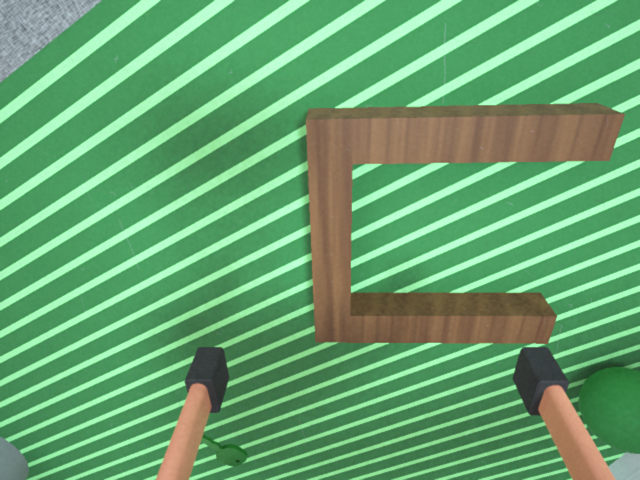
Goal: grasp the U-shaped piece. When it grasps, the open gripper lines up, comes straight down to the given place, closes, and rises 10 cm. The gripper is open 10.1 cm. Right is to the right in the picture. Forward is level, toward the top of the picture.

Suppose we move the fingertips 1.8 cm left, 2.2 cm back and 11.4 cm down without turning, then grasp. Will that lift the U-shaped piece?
Yes
